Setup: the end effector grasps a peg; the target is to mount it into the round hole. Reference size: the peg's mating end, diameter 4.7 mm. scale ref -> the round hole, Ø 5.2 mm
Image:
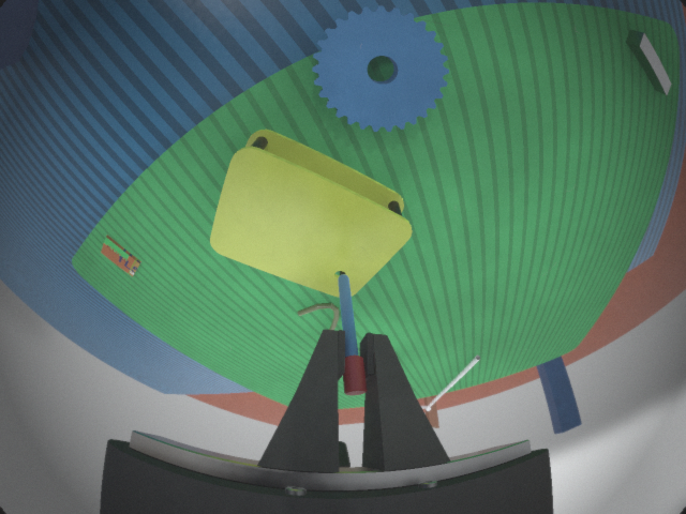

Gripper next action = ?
Tilt the peg's rear end 5° left and 2° to the near side, pivoting on its tip. Shift the peg 1.2 mm left and 6.3 mm to the far side. Then push it straight in.
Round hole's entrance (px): (340, 274)
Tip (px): (343, 275)
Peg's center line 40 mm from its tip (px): (353, 368)
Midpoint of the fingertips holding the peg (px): (352, 336)
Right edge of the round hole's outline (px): (346, 274)
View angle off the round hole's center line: 49°
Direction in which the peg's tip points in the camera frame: [-0.08, -0.74, 0.67]
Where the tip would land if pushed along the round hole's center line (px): (343, 265)
